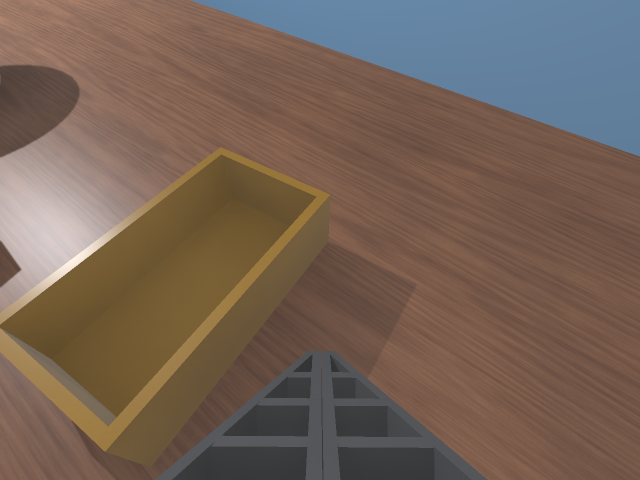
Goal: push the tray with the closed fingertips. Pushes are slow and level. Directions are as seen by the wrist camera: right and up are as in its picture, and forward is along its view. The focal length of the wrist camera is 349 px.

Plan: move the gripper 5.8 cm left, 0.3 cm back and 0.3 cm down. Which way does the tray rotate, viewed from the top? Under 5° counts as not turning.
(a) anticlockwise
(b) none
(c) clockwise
c

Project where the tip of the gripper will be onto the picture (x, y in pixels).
(144, 368)
